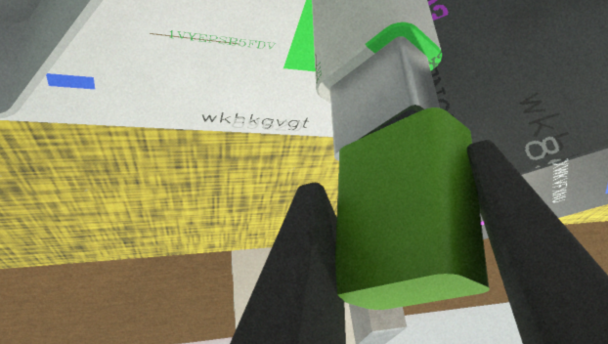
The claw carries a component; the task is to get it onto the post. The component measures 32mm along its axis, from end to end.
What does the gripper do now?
Swing the component's back end 7° to the right and 6° nearer to the camera, pivoting on its leading end. Move the component 3.1 mm to the left and 1.9 mm further from the camera. Then push it straight on.

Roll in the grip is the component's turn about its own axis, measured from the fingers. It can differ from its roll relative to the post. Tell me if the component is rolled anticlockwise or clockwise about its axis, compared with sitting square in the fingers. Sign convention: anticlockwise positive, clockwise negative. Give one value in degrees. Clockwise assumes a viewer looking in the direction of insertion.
27

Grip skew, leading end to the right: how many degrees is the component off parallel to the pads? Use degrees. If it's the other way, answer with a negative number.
9

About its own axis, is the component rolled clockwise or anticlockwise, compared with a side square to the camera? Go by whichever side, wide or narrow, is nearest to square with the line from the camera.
anticlockwise

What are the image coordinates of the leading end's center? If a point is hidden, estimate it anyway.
[402, 142]

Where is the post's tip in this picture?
[387, 142]

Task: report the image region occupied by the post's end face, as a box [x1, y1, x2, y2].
[331, 102, 447, 175]

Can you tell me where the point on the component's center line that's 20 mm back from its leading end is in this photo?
[405, 230]

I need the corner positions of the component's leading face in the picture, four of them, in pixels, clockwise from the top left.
[333, 150], [437, 102], [476, 134], [375, 173]

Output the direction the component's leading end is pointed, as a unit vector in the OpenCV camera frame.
[0.03, -0.87, 0.49]

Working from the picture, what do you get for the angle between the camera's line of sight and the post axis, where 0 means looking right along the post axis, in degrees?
52

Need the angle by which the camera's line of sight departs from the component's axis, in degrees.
58

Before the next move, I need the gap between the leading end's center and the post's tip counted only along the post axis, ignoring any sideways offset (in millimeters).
2.3

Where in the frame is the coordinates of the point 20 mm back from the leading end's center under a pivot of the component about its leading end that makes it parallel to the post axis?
[417, 225]

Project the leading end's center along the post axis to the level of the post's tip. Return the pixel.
[400, 134]
